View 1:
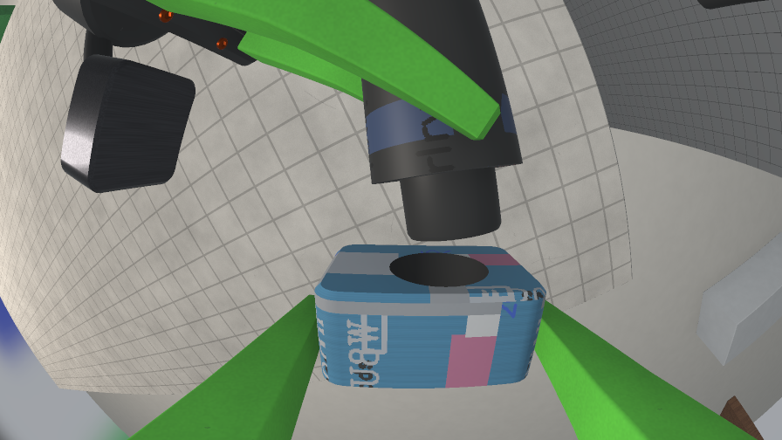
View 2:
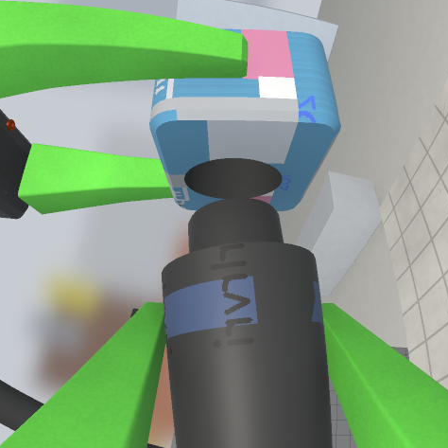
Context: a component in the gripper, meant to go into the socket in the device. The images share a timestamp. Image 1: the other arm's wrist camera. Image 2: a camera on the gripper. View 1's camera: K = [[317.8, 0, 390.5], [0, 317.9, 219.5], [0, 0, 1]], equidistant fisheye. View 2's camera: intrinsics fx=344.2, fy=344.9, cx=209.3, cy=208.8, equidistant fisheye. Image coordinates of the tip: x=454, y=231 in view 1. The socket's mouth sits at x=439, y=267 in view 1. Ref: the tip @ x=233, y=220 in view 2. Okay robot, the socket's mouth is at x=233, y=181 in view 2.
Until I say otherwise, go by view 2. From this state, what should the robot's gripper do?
Tilt the component's back end 6 degrees left and 9 degrees away from the camera, pivoting on its tip. Move the component 4 mm towards the camera. Then guide it straight in.
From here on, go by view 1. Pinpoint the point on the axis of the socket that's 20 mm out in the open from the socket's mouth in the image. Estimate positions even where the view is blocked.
x=442, y=196
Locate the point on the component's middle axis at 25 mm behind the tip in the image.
x=442, y=140
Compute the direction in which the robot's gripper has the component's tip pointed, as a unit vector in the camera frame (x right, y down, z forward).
[0.15, 0.98, 0.10]
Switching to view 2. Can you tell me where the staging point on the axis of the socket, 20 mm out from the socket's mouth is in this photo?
x=233, y=249
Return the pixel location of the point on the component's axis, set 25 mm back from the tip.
x=242, y=306
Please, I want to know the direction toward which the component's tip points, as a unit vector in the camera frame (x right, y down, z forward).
[-0.06, -0.87, 0.49]
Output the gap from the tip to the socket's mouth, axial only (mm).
10
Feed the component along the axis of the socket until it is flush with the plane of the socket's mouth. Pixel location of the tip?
x=233, y=186
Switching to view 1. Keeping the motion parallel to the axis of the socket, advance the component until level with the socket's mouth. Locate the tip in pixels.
x=452, y=267
